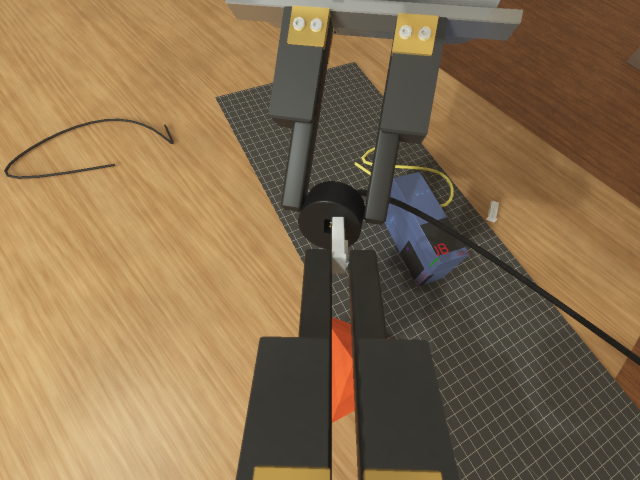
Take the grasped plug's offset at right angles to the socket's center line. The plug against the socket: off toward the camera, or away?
toward the camera
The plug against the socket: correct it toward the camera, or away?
away
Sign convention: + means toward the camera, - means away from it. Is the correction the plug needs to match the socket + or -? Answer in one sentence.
The correction is -.
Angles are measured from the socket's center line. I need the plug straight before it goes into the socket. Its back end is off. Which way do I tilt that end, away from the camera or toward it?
Away from the camera.
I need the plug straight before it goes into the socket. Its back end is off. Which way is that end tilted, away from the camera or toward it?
Toward the camera.
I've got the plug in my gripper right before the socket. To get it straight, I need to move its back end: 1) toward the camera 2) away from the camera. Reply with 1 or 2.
2
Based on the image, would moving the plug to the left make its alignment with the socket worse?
No
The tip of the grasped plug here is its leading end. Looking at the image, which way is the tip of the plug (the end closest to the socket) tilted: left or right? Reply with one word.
left
